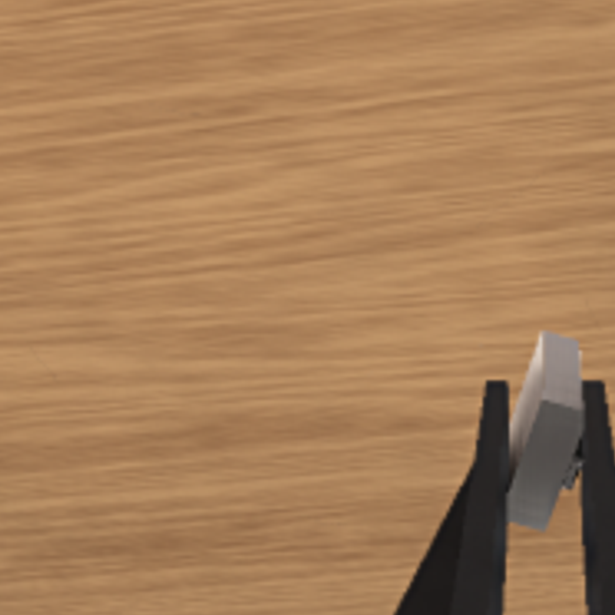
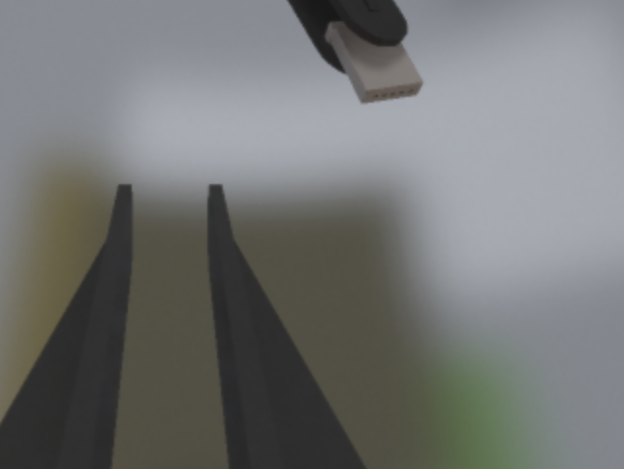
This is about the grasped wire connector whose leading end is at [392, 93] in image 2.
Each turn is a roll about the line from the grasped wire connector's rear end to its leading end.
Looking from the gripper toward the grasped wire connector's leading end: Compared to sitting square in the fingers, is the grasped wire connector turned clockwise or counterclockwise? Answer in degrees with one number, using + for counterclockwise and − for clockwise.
-18

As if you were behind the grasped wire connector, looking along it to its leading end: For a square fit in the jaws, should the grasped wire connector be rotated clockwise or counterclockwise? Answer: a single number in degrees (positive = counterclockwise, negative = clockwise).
18
